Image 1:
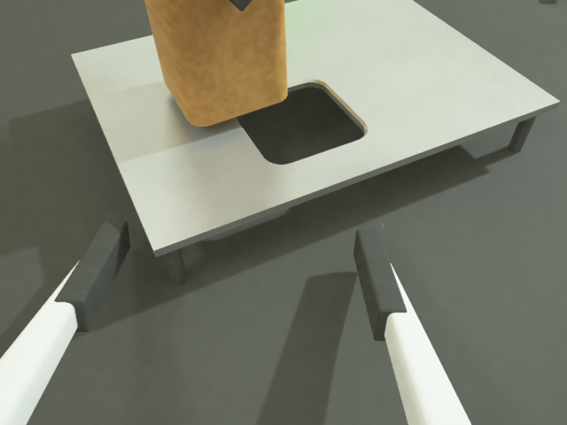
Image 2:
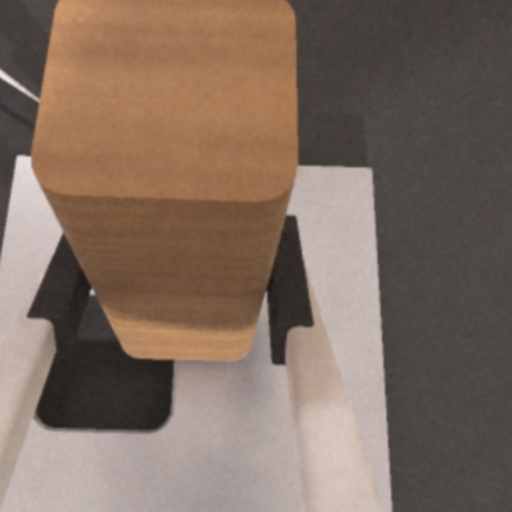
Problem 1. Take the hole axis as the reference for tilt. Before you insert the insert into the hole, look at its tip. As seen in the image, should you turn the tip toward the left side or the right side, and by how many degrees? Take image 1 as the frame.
The left side, 2.1 degrees
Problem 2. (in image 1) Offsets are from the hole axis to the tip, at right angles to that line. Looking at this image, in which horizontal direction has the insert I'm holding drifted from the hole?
To the left.
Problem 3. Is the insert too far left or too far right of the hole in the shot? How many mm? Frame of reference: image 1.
Left, 24.8 mm
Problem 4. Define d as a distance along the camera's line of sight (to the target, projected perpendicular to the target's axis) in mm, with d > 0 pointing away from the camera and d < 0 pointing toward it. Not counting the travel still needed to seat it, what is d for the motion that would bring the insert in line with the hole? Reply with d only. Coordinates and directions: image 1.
-13.1
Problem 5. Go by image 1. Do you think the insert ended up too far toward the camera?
No
